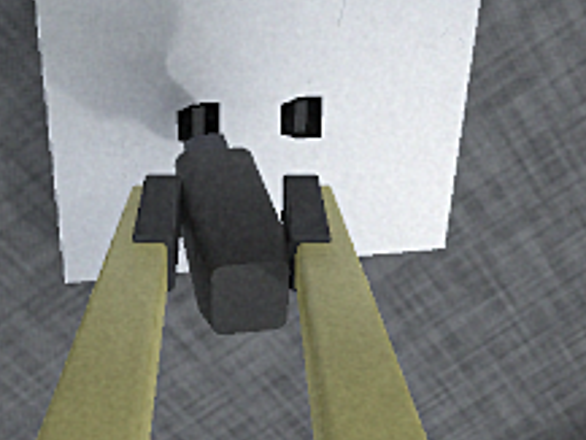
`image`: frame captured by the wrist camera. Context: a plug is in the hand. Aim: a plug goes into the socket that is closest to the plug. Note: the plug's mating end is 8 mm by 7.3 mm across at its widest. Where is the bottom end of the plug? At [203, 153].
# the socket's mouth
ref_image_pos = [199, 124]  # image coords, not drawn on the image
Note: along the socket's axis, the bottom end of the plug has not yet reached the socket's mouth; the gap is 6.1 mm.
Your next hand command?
Move the plug 0.9 mm to the right and 2.9 mm toward the viewer. Then guide it straight in.
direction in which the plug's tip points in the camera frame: [-0.17, -0.49, 0.85]
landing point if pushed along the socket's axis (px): [199, 139]
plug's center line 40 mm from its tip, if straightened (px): [243, 276]
